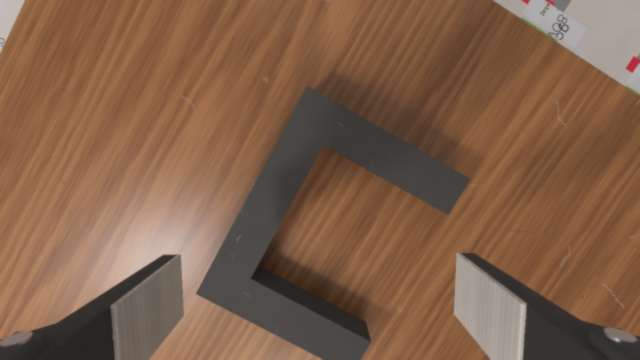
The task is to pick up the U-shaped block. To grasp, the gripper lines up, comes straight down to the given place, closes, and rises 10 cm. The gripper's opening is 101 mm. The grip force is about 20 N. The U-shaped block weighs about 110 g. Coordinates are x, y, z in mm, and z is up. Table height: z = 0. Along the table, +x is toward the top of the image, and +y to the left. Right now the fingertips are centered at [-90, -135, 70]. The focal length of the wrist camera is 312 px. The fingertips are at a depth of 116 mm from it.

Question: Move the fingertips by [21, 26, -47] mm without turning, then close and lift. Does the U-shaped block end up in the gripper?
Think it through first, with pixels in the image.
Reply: Open fingertips: [169, 206] and [365, 205]
Their height above the table: 23 mm
Way in: clear.
Between the pads: nothing. They close 3 mm short of it.
Answer: No

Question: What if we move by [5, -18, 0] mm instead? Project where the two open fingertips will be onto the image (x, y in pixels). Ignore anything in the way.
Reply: [232, 273] and [504, 271]

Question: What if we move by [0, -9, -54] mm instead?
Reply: [243, 241] and [428, 240]

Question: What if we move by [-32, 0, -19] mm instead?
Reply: [204, 335] and [432, 334]

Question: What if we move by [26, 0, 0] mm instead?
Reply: [179, 216] and [458, 215]
